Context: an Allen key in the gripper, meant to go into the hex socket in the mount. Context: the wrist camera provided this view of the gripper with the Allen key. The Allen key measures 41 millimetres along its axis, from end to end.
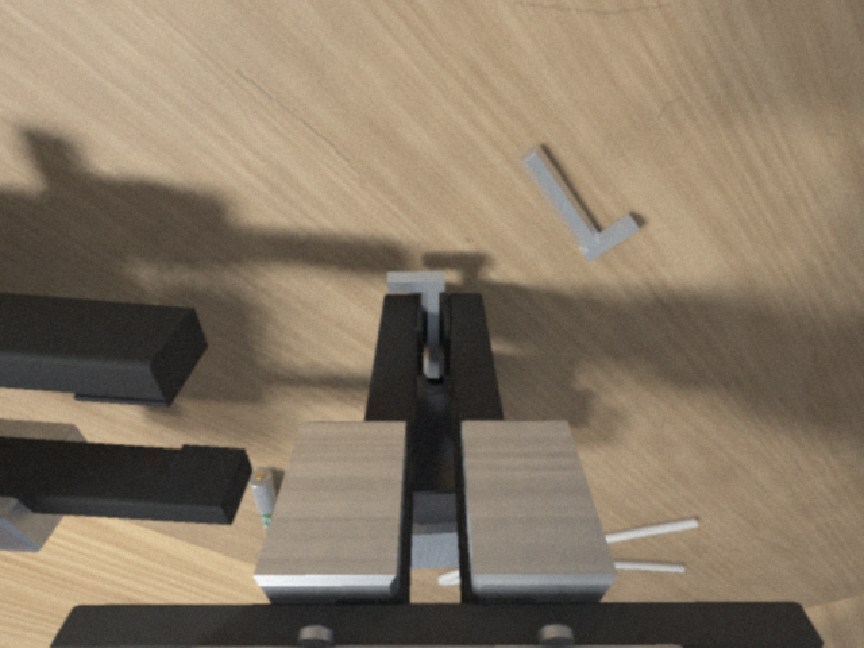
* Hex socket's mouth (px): (436,378)
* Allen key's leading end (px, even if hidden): (433,373)
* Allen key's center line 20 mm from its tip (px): (433,327)
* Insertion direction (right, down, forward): [0.13, 0.79, 0.60]
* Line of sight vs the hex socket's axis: 45 degrees
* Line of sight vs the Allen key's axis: 46 degrees
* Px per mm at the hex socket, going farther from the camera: 2.0
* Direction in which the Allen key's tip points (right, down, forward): [0.01, 0.79, 0.61]
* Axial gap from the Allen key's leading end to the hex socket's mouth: 2.6 mm
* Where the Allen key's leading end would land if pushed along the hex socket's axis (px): (434,378)
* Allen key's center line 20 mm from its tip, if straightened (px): (425,328)
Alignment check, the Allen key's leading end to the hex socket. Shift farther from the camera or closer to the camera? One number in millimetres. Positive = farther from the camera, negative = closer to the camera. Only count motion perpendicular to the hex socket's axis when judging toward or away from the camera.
0.0
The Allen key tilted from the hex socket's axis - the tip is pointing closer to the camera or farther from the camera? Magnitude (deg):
1 degree farther
